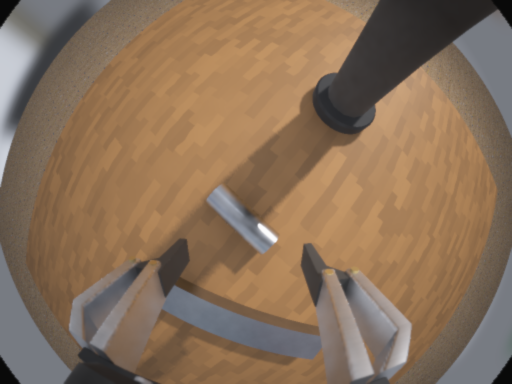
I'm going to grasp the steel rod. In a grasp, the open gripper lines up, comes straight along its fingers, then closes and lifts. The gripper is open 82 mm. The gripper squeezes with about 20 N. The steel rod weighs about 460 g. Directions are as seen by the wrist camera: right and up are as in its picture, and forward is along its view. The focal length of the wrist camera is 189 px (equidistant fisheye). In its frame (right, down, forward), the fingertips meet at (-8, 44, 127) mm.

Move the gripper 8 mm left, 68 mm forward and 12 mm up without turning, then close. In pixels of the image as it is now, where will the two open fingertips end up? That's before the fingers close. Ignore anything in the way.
(202, 220) and (279, 223)

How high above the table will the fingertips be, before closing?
22 mm

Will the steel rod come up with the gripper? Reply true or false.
false
